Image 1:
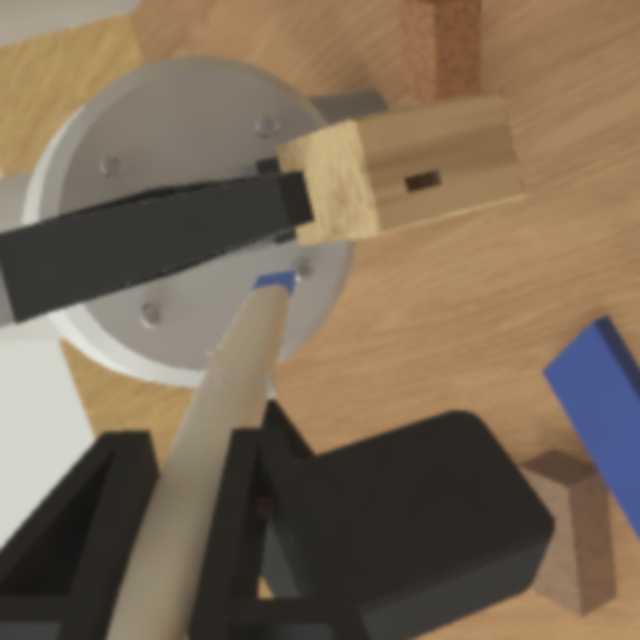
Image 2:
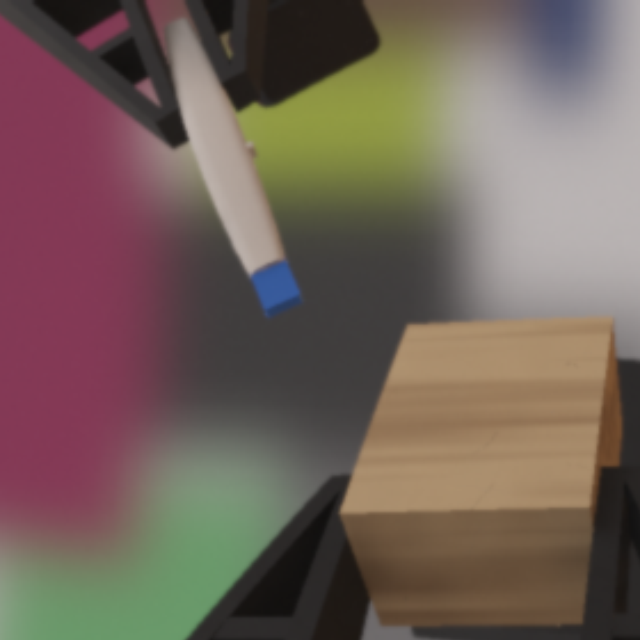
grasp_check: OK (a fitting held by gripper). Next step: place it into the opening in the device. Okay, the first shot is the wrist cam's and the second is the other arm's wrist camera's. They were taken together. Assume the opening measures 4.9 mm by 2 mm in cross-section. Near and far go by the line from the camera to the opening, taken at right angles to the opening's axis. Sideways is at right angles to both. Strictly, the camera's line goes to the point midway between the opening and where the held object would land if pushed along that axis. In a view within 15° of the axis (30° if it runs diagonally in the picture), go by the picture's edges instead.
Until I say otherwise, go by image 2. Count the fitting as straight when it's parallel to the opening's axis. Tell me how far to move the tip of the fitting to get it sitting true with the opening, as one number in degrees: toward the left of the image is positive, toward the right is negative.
33.8°
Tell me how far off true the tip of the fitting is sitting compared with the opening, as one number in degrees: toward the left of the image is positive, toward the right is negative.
-33.8°
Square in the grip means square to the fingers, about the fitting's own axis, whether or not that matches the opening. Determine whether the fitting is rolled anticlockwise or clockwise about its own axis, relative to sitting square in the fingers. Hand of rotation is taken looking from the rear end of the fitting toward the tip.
anticlockwise
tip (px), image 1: [277, 278]
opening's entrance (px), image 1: [423, 181]
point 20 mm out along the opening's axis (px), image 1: [502, 166]
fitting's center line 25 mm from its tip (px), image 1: [242, 366]
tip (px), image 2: [284, 306]
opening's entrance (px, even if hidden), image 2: [484, 359]
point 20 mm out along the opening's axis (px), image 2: [512, 263]
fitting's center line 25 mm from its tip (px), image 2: [234, 184]
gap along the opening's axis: 3.0 mm
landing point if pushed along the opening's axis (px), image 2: [275, 321]
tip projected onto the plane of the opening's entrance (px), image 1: [269, 278]
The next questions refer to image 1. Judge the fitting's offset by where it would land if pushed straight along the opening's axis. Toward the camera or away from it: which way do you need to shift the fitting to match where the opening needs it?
Away
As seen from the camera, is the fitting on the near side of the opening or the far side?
near
